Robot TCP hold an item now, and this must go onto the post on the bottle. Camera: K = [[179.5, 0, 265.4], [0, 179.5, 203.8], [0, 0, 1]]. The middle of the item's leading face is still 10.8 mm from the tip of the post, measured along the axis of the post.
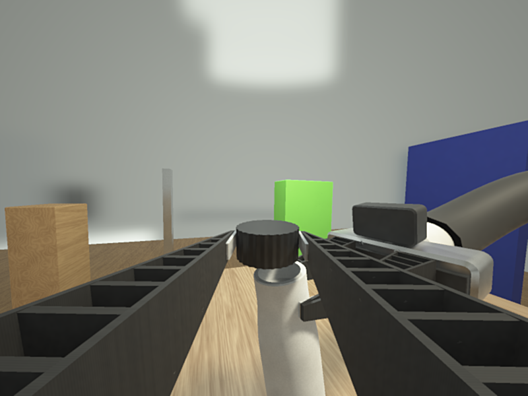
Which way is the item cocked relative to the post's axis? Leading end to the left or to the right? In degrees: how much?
8° left

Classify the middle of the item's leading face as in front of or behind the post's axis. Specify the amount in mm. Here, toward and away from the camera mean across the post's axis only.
1.2 mm behind

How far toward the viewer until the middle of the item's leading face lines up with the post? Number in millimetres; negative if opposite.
+1.2

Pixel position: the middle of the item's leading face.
(267, 254)

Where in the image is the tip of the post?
(279, 270)

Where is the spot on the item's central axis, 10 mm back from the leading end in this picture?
(267, 240)

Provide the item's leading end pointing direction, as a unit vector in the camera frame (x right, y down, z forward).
[0.00, 0.99, 0.12]

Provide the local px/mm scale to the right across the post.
1.5

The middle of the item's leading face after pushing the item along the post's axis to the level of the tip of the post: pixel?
(269, 270)

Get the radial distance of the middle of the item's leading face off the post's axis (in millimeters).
6.3

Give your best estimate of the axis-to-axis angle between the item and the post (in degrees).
8
